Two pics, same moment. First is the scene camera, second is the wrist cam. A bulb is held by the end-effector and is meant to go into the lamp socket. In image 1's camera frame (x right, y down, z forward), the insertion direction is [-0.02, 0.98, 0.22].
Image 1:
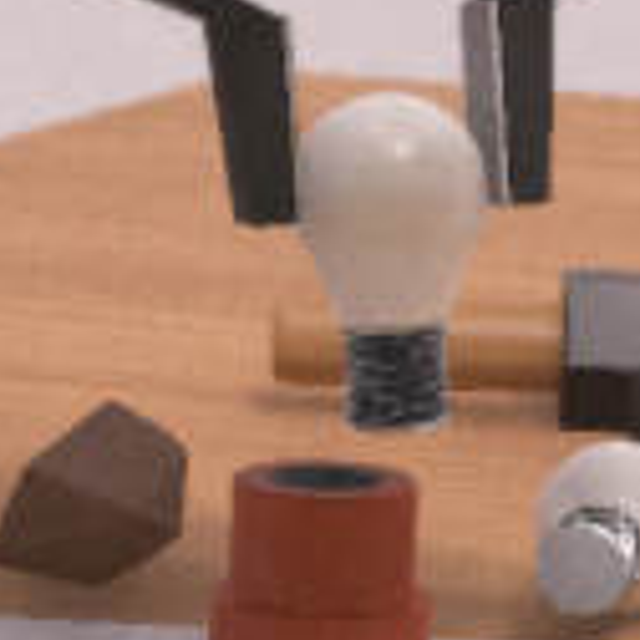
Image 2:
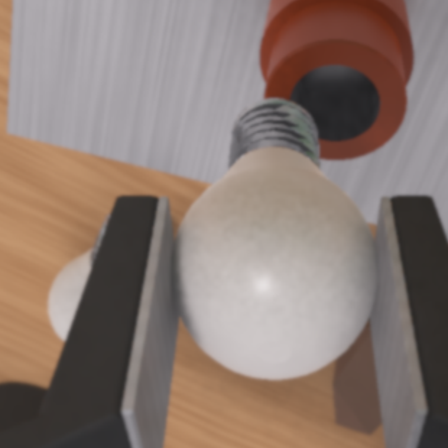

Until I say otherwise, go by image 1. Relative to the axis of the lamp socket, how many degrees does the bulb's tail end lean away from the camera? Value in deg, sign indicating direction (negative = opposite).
-2
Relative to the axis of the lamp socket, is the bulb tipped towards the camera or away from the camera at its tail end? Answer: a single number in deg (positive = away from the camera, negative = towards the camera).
-2
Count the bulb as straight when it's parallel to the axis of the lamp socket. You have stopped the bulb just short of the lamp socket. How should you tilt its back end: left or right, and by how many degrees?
Right, 5°
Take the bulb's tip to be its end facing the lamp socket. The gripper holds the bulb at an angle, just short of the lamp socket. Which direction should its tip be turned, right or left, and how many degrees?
Left, 5 degrees
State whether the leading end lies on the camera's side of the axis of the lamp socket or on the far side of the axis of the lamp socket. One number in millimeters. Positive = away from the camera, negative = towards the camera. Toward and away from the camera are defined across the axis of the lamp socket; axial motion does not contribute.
2.9
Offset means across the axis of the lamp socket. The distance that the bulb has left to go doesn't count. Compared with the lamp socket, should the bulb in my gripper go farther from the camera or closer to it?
It should go closer to the camera.
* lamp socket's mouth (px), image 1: [325, 477]
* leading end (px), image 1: [398, 422]
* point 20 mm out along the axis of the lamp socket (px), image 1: [332, 298]
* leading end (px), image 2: [274, 133]
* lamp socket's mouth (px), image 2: [334, 104]
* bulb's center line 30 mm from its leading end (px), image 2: [274, 299]
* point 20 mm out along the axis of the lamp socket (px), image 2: [332, 194]
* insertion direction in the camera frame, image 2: [0.09, -0.51, 0.85]
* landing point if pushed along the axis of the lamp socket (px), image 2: [278, 109]
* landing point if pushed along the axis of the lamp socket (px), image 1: [396, 475]
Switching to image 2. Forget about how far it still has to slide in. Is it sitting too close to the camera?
No
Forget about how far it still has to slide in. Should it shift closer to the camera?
Yes
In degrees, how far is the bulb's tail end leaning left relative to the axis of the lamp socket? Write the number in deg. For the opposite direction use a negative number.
-5
